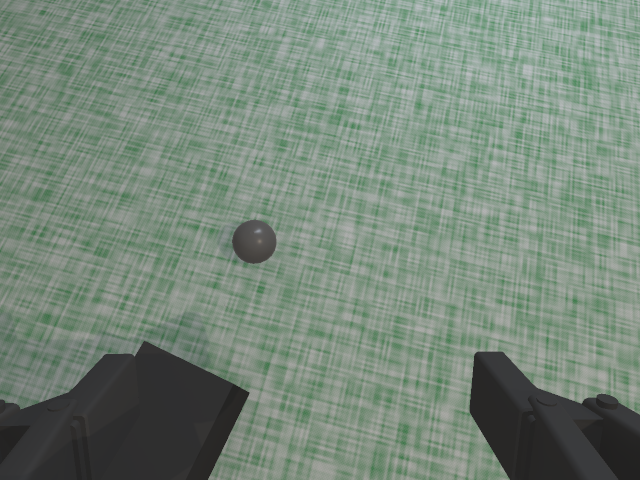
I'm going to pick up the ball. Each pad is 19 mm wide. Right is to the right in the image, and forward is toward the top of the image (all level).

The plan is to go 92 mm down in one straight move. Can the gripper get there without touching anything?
Yes.
